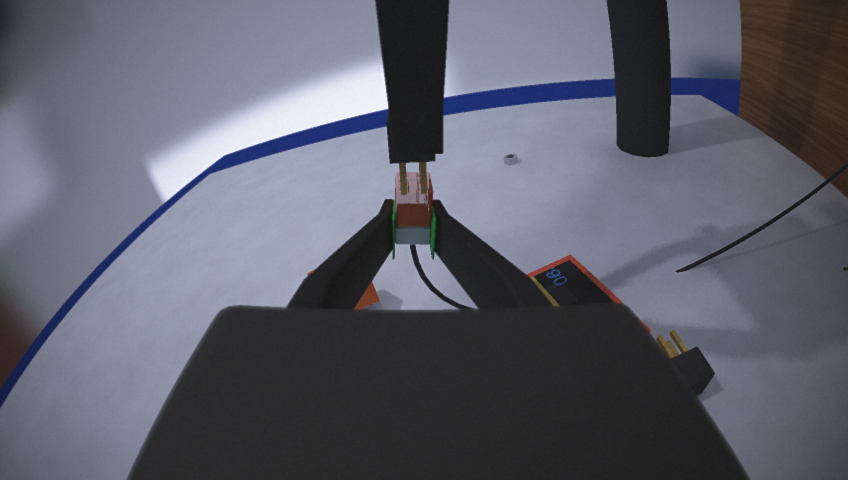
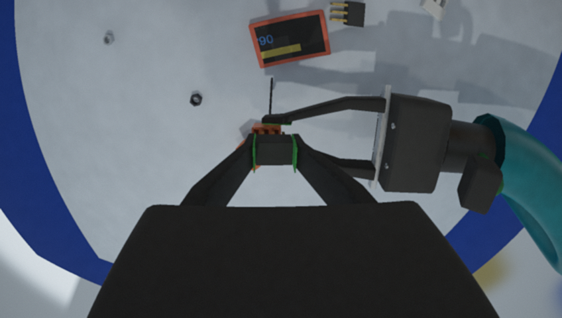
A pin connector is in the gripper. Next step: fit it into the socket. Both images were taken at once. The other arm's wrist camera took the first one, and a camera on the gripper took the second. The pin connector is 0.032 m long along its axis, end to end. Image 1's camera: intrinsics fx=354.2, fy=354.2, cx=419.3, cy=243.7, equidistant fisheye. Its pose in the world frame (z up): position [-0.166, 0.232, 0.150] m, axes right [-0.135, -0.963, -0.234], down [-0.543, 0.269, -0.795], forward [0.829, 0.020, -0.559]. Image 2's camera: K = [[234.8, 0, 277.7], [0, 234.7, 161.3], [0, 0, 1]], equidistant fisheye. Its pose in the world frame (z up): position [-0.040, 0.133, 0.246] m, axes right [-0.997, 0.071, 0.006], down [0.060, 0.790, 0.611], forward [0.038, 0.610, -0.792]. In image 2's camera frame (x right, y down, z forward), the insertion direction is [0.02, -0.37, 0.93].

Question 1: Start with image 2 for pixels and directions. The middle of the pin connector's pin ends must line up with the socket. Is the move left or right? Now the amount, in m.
0.0053 m left
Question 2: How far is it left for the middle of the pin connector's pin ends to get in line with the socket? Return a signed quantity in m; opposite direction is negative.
+0.0053
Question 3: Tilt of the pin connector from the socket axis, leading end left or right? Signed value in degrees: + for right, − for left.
-5
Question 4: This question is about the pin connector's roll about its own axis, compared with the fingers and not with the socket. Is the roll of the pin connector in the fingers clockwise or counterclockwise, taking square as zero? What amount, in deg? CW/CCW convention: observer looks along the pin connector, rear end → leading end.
0 degrees
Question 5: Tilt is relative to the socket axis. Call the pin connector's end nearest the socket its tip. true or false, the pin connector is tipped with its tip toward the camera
true
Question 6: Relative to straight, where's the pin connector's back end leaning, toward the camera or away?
It's leaning away from the camera.
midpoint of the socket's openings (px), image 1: (413, 181)
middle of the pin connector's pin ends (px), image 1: (413, 183)
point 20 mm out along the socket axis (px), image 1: (414, 137)
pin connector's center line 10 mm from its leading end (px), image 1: (412, 162)
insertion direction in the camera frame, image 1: [-0.04, 0.84, 0.54]
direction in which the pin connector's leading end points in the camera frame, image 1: [0.04, 0.80, 0.60]
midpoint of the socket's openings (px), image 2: (266, 136)
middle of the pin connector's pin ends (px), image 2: (272, 137)
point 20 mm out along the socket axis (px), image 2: (264, 144)
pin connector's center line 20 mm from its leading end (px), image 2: (273, 147)
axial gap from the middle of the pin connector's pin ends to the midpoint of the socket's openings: 0.0012 m
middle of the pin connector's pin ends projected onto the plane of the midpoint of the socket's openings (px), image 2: (272, 137)
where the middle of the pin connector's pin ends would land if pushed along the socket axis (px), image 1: (413, 186)
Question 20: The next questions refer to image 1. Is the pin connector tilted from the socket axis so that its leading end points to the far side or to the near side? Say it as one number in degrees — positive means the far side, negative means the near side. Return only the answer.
+4
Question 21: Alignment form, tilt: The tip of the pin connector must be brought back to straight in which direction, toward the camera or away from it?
The tip must be brought back 4° toward the camera.
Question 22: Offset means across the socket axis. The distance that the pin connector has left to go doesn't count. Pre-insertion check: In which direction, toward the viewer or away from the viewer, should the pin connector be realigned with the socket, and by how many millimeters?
Away from the viewer, 5.3 mm
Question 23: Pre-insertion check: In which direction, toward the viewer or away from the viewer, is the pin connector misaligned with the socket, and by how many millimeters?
Toward the viewer, 5.3 mm
